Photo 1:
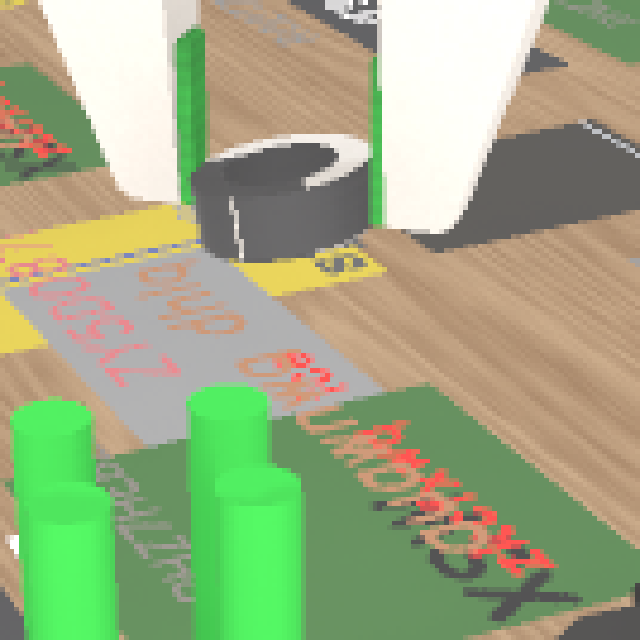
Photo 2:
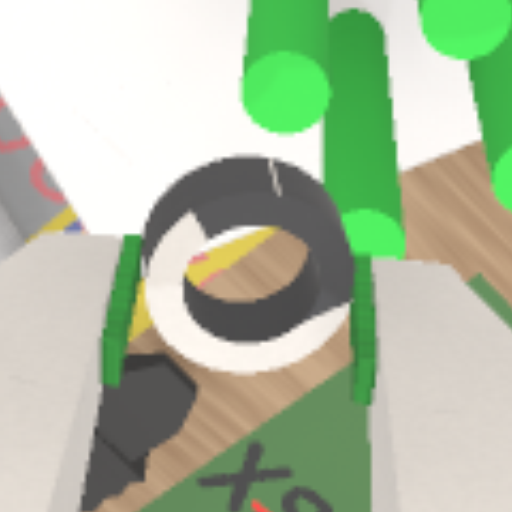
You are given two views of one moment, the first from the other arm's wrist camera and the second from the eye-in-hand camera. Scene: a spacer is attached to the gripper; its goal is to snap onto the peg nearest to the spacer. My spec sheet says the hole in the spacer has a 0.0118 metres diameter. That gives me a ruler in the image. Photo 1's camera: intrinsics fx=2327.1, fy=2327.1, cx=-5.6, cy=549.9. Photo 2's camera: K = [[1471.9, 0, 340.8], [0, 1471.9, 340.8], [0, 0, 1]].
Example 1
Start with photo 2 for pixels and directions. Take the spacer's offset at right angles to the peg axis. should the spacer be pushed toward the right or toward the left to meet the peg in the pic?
toward the right
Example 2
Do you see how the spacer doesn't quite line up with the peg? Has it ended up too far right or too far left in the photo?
It's ended up too far left.
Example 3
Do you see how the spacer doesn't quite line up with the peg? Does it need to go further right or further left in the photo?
It needs to go further right.
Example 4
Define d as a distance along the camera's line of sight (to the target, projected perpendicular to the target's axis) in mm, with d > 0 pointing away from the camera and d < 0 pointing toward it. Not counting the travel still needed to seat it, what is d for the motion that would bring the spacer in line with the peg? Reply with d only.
-2
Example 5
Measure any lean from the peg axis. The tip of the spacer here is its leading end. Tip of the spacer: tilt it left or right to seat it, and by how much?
Right by 8.5°
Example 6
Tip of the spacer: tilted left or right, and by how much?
Left by 8.5°
